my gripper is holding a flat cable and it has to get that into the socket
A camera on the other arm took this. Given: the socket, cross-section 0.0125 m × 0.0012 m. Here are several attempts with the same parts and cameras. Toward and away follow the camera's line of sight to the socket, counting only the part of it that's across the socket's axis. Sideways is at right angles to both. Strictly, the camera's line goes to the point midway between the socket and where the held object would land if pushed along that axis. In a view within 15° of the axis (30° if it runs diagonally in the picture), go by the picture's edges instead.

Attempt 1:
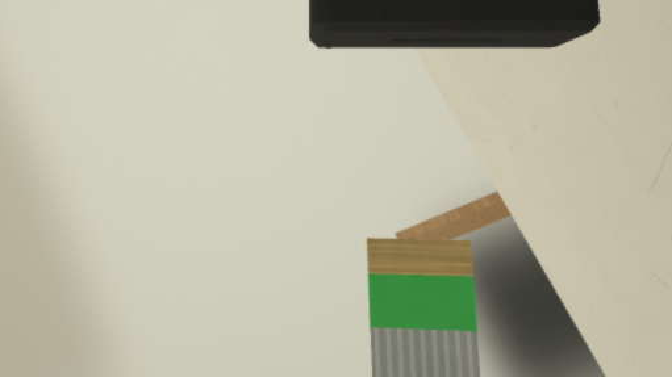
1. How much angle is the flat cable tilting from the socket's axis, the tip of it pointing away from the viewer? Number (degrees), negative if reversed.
+3
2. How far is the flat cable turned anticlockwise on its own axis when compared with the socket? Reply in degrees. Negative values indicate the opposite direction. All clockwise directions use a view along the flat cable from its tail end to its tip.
-1

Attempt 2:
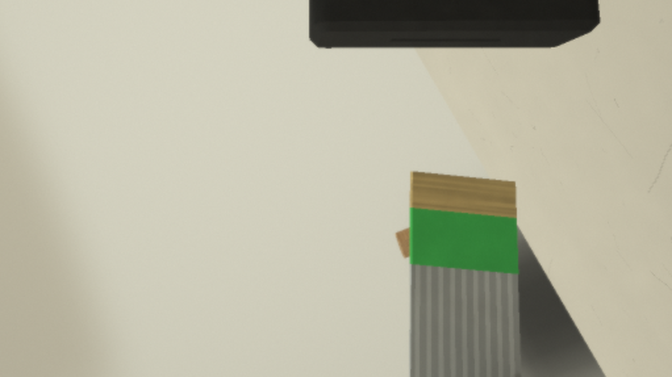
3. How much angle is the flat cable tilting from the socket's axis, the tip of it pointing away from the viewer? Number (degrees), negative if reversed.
+5
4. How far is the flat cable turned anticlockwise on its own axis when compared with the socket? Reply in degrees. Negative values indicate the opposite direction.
-11

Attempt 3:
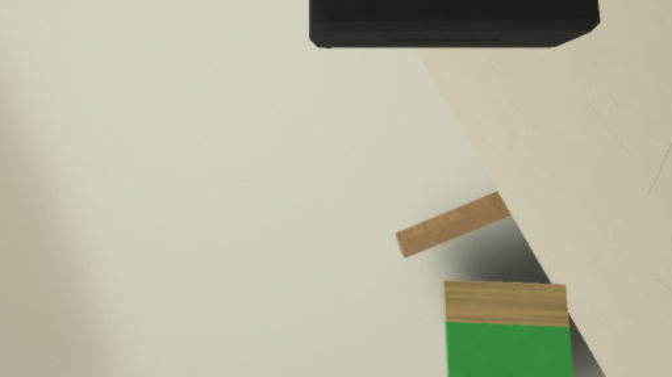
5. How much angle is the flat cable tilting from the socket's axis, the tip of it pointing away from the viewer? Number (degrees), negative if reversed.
0
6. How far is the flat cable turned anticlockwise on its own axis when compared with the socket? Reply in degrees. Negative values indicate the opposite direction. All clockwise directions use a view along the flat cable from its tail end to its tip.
0

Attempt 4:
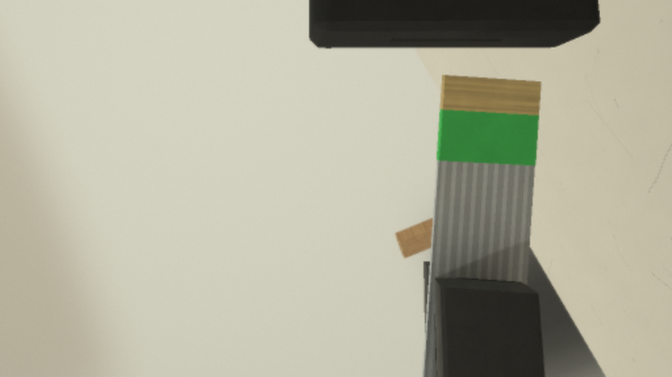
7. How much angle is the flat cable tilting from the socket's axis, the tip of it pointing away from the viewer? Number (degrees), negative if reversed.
-9
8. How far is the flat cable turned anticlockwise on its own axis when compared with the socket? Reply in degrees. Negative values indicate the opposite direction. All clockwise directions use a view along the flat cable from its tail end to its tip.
-13

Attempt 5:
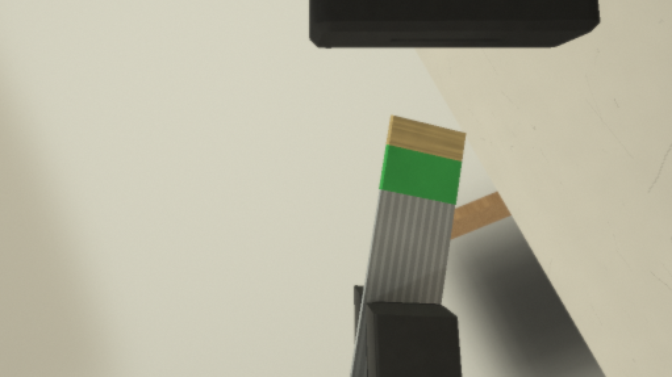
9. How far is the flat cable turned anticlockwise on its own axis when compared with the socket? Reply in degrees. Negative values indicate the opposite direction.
-25

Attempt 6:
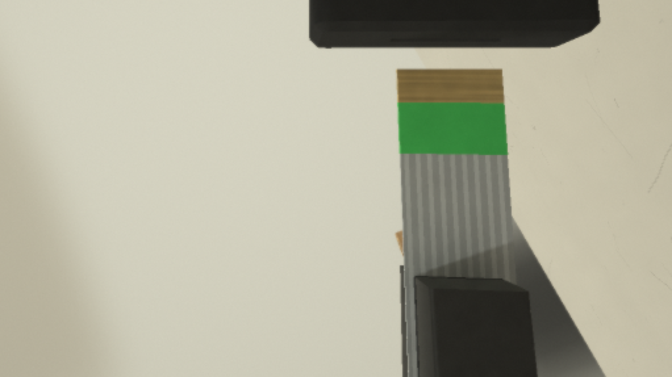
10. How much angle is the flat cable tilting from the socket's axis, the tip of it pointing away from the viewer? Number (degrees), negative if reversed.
0
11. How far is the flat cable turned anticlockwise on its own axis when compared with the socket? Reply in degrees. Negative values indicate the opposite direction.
0

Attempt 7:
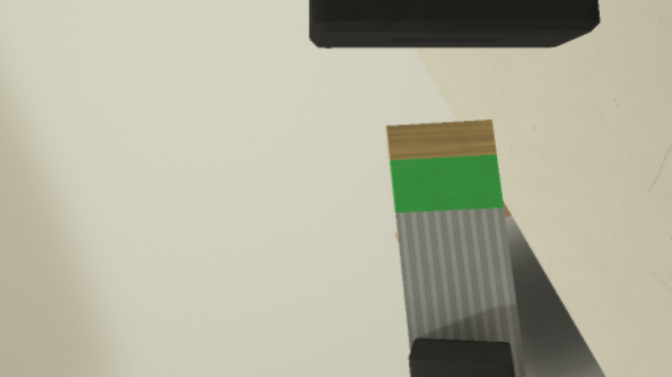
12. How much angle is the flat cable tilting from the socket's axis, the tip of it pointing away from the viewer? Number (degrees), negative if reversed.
-2
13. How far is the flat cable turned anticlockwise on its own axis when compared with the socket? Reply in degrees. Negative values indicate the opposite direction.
-1

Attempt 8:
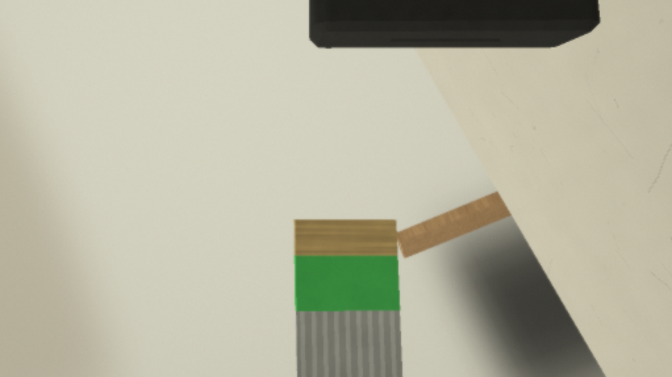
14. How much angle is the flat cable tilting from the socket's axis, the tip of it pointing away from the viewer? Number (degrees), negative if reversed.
0
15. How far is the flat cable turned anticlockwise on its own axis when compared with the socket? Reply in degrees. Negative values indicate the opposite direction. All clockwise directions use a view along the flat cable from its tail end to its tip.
-11
